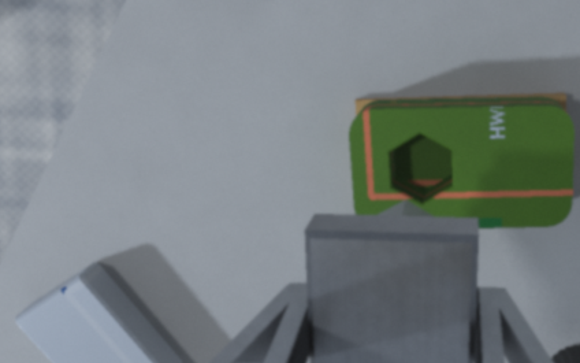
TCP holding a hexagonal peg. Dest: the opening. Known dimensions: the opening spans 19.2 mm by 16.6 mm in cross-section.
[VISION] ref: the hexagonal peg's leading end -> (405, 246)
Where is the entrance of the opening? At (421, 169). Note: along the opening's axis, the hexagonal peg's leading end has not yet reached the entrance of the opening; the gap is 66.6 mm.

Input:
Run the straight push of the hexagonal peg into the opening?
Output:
Not yet. Roll the hexagonal peg 3 degrees anticlockwise, as seen from its back end. Then slide it straight in.
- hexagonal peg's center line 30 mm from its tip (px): (393, 305)
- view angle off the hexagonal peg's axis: 18 degrees
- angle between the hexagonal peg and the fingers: 5 degrees
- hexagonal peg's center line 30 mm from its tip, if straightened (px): (393, 305)
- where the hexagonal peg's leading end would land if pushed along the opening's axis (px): (421, 170)
